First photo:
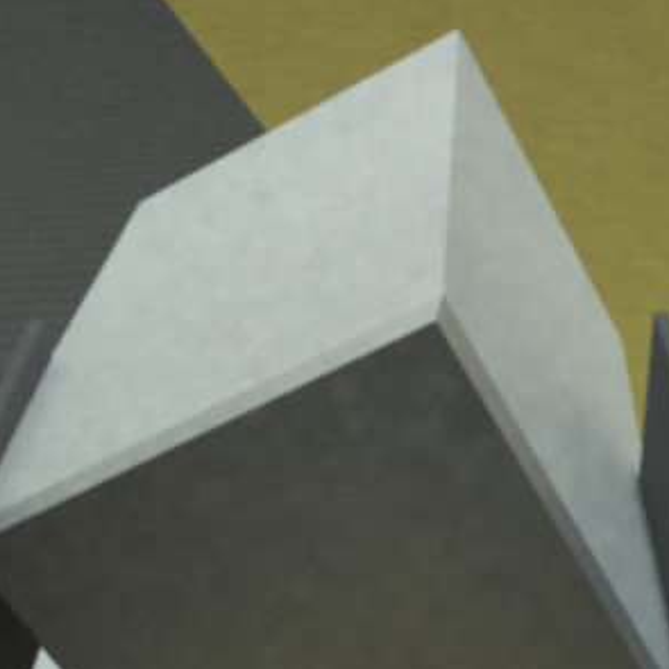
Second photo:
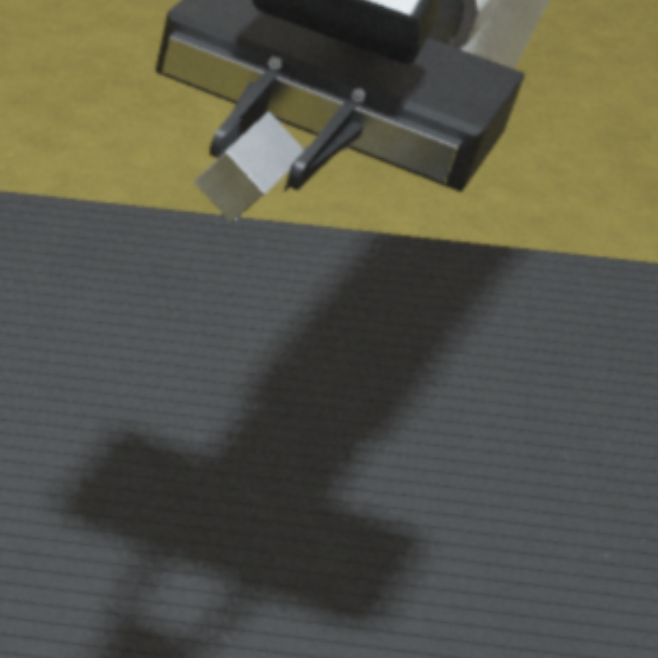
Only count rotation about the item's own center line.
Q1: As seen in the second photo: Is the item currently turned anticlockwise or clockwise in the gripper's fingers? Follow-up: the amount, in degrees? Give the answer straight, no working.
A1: clockwise, 29 degrees
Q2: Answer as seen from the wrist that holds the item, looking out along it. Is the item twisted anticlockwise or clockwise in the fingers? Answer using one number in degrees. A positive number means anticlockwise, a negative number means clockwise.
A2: +29
